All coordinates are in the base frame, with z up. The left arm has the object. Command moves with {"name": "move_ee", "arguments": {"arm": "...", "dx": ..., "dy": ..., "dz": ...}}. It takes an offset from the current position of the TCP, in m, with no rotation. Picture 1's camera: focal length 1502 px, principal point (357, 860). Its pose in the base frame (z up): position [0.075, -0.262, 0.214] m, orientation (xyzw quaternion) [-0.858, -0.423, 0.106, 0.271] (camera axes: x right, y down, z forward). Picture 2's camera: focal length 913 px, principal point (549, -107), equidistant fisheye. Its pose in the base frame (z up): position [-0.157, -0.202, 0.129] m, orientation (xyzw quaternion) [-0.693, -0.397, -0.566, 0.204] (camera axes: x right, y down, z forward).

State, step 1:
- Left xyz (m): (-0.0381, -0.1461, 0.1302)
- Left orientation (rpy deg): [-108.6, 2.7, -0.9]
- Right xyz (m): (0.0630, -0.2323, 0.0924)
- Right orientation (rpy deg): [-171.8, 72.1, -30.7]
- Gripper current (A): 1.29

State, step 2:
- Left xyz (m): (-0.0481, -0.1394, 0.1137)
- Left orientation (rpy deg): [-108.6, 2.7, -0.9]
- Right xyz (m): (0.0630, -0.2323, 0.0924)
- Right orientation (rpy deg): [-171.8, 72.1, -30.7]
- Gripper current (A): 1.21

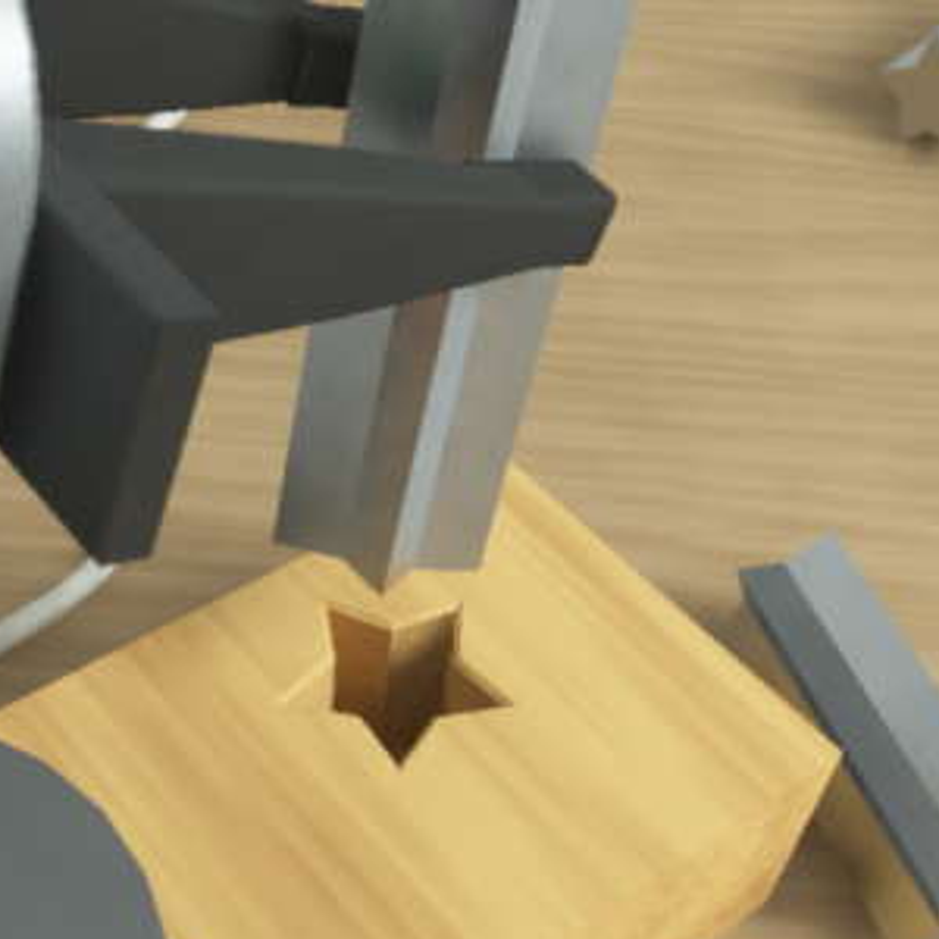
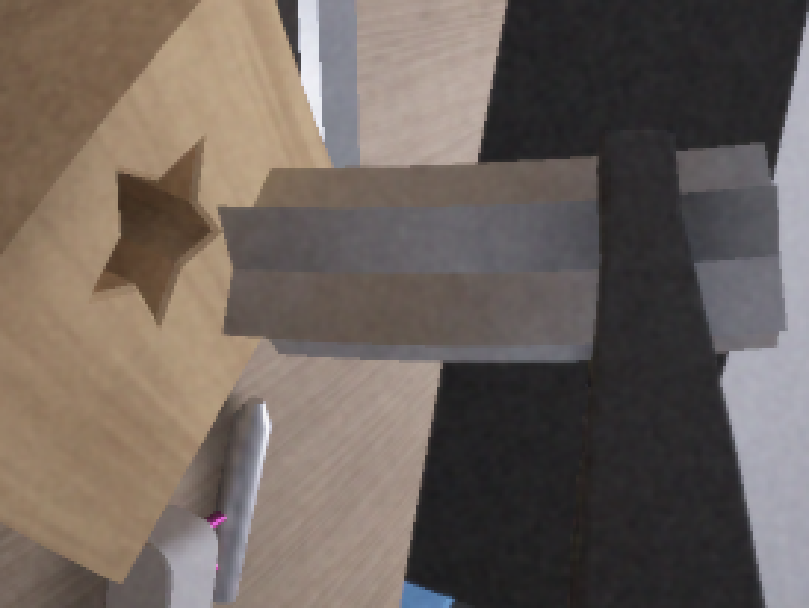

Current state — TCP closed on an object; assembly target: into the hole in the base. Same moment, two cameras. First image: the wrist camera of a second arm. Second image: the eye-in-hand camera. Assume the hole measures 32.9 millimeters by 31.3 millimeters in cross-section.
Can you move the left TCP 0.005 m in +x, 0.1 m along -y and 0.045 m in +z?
{"name": "move_ee", "arguments": {"arm": "left", "dx": 0.0050, "dy": -0.1000, "dz": 0.0450}}
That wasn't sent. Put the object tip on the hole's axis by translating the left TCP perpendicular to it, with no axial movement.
{"name": "move_ee", "arguments": {"arm": "left", "dx": 0.0065, "dy": 0.0003, "dz": 0.0000}}
